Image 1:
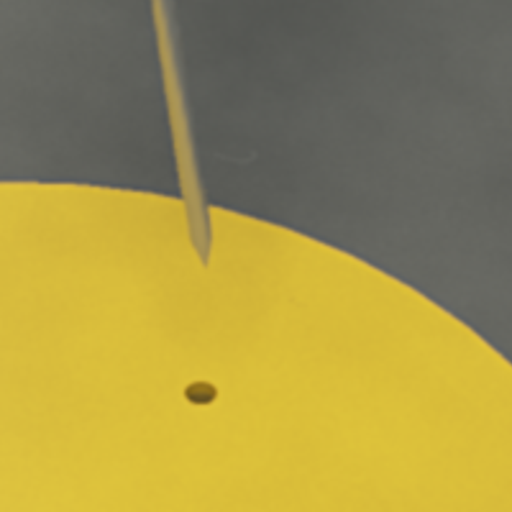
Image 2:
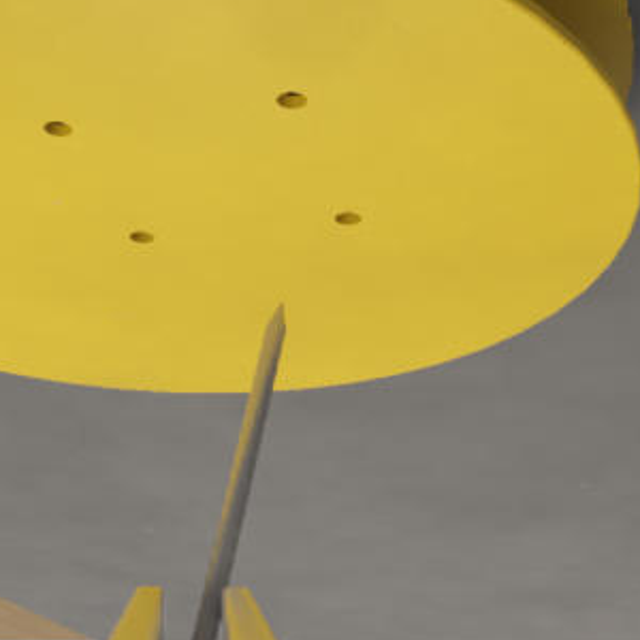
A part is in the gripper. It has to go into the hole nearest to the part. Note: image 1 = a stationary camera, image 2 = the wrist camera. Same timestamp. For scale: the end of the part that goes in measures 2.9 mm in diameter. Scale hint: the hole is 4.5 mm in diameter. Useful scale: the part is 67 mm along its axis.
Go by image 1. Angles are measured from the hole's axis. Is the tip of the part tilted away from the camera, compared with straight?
No

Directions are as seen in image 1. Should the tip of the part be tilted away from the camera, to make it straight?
Yes

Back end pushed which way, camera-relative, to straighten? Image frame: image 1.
Toward the camera.

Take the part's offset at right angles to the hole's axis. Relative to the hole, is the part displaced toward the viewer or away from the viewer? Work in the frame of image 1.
Toward the viewer

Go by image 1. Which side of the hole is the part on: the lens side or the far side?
the lens side

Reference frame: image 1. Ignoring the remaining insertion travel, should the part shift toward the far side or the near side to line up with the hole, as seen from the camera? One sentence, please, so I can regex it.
It should shift toward the far side.

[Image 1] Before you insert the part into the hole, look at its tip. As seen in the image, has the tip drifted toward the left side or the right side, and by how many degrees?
The right side, 9 degrees
